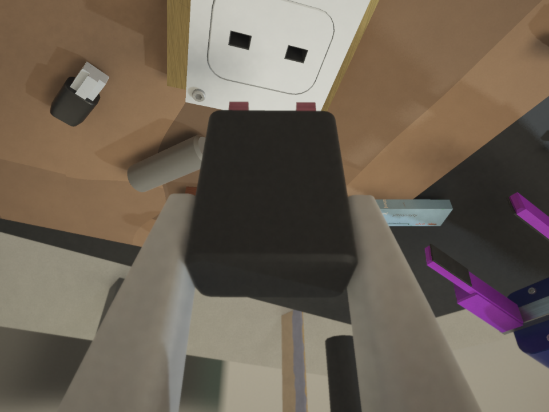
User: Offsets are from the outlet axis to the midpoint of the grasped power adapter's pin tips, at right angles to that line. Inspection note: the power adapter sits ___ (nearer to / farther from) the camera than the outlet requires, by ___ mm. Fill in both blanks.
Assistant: Farther from, 3.1 mm
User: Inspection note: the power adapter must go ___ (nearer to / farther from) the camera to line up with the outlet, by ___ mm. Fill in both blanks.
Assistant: Nearer to, 3.1 mm
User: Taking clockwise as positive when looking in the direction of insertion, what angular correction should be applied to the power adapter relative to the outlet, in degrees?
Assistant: 14°
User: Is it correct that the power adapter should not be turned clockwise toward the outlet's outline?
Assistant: No
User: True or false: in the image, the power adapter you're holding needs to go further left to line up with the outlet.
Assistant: True
